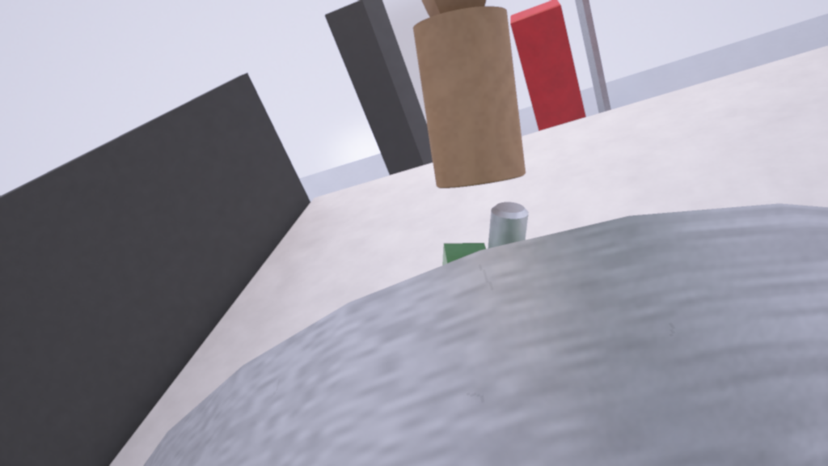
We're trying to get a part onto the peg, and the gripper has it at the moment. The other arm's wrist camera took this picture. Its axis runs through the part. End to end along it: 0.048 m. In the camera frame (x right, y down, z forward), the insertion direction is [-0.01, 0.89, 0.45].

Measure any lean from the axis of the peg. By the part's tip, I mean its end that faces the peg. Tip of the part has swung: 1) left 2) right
2
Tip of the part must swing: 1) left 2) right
1
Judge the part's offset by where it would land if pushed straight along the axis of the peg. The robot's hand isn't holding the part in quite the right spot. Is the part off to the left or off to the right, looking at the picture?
It's off to the left.
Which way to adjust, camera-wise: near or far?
Near.
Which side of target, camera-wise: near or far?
Far.
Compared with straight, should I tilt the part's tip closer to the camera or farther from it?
Farther from the camera.
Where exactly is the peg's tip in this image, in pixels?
(510, 207)
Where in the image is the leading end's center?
(480, 181)
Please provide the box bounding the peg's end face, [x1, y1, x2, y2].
[495, 201, 524, 212]
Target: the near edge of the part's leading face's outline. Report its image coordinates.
(476, 185)
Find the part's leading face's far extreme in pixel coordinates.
(484, 177)
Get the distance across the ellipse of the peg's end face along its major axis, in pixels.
29
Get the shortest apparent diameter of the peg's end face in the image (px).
11
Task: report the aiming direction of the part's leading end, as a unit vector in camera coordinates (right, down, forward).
[0.15, 0.97, 0.18]
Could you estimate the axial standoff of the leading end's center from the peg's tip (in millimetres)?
2.7
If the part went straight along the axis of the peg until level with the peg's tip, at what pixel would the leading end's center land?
(479, 197)
